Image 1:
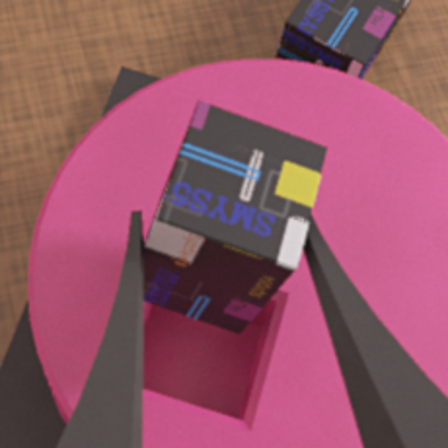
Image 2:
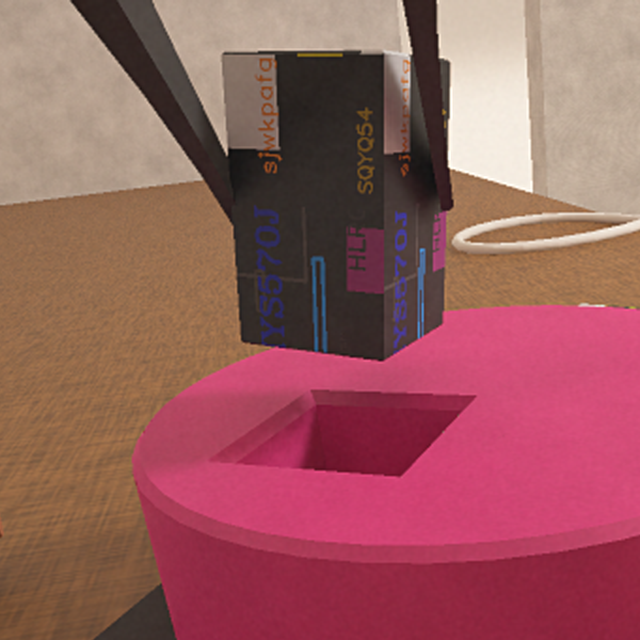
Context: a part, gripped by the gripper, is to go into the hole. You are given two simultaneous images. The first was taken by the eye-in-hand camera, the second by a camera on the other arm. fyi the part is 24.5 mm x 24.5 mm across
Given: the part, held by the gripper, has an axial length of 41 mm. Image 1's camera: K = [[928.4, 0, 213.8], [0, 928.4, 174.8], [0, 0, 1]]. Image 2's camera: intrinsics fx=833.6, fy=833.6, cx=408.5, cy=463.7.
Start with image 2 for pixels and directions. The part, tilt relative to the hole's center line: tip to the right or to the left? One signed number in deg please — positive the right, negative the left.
-7

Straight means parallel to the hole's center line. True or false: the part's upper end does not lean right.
false

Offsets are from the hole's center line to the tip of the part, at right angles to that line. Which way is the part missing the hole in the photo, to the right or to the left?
It's missing it to the right.

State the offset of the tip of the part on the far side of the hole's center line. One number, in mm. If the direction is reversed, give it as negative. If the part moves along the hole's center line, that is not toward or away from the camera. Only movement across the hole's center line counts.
13.2

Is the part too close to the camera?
No.

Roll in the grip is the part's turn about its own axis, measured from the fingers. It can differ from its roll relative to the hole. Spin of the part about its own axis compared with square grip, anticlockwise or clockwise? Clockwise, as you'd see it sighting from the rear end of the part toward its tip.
Clockwise

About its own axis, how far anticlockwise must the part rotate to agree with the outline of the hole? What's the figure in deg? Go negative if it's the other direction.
0

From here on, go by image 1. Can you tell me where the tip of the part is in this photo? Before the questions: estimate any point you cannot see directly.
(199, 261)

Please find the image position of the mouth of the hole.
(200, 337)

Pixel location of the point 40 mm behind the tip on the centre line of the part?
(244, 183)

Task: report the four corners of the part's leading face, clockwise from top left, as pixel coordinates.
(161, 192), (269, 230), (239, 335), (125, 295)

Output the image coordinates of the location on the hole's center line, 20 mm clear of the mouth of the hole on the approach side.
(208, 312)

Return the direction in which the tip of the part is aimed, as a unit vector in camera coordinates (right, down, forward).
[-0.21, 0.42, 0.89]

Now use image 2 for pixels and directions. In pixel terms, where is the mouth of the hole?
(348, 426)

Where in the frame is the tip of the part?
(346, 334)

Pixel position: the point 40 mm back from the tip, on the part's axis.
(342, 62)

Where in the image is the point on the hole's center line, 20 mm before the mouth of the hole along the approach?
(329, 297)

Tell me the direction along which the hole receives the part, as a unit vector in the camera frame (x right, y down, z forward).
[0.11, 0.91, 0.40]

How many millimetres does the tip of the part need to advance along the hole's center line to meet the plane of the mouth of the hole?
11.0 mm

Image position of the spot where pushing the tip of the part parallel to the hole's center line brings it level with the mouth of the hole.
(355, 397)

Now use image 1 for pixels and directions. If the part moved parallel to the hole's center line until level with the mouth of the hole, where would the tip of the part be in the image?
(195, 277)
